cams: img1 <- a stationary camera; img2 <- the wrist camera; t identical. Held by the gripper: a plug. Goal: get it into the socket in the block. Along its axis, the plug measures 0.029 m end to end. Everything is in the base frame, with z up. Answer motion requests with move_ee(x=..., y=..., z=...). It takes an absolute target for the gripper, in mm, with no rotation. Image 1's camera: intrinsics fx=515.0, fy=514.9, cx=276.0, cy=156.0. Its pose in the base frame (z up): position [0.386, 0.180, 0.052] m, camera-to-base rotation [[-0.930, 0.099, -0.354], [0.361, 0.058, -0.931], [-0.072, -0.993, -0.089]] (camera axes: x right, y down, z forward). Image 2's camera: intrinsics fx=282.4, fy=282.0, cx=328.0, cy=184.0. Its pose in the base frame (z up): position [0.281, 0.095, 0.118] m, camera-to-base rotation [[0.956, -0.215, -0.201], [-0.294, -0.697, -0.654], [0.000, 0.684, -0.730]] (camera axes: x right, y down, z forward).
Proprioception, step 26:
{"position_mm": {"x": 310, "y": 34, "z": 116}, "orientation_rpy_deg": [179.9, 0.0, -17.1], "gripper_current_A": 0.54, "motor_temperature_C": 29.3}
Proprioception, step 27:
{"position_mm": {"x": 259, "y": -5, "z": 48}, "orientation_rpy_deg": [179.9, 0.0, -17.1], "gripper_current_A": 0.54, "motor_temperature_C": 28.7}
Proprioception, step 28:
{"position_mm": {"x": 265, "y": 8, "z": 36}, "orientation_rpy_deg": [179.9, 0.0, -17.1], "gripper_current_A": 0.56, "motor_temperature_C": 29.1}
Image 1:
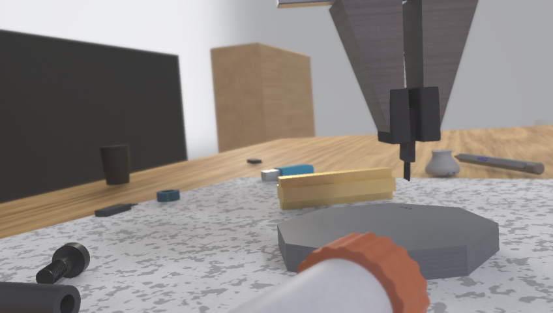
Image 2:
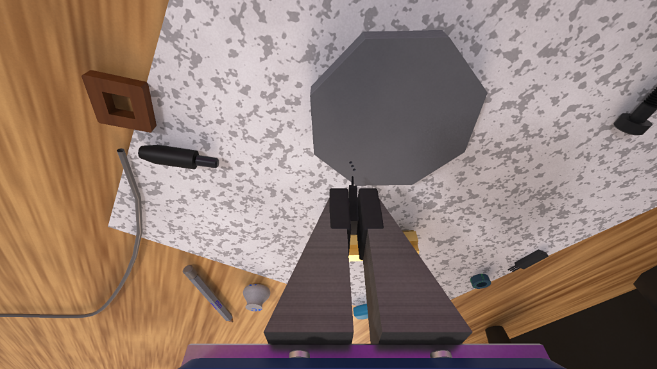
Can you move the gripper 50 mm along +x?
move_ee(x=315, y=8, z=36)
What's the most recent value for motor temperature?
29.1 C
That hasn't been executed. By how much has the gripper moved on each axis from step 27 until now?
{"x": 6, "y": 13, "z": -12}
